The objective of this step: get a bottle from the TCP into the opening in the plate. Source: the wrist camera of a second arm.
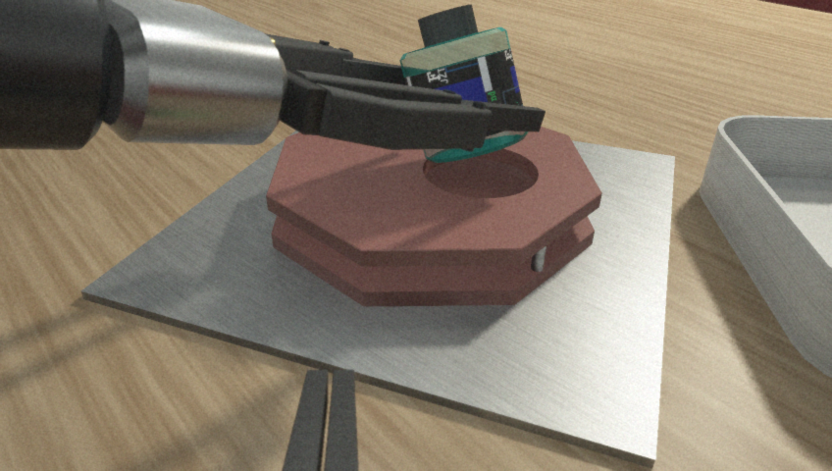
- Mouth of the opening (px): [480, 169]
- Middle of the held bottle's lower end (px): [477, 148]
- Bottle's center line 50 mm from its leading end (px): [450, 35]
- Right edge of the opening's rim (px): [538, 173]
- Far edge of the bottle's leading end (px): [481, 140]
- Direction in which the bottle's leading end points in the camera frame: [0.26, 0.93, 0.26]
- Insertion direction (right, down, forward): [-0.01, 0.84, 0.55]
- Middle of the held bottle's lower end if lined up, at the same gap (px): [481, 146]
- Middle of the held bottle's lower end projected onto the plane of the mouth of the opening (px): [475, 171]
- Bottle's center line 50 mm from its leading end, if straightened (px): [485, 35]

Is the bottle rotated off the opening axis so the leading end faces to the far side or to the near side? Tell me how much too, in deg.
Near side, 16°

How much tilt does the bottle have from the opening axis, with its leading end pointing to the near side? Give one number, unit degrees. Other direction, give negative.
16

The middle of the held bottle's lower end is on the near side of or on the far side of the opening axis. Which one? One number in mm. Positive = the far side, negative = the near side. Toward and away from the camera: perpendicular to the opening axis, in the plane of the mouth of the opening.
-2.1

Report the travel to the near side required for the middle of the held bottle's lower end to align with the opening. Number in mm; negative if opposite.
-2.1
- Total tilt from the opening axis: 23°
